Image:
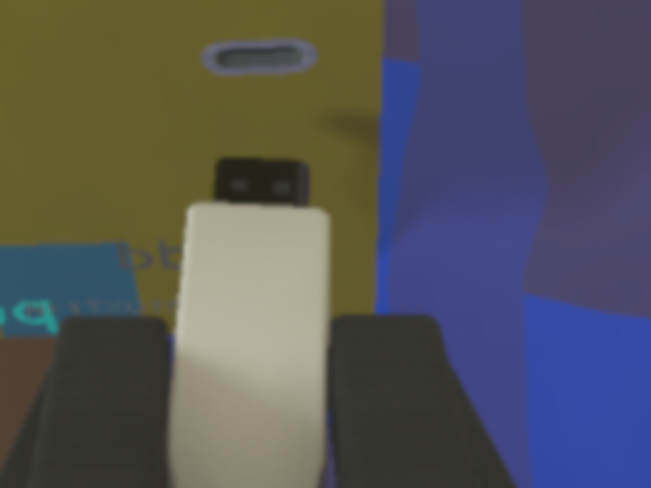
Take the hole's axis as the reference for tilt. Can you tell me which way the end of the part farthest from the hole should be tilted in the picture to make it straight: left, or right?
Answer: Right
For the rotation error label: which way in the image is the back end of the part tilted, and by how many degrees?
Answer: Left, 4°
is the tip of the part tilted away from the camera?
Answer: yes
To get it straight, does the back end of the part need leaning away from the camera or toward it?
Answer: Away from the camera
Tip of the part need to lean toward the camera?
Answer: Yes
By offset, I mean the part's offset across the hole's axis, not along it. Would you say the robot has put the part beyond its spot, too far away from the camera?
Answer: Yes
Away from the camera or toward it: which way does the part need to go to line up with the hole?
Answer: toward
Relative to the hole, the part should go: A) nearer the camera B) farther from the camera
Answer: A
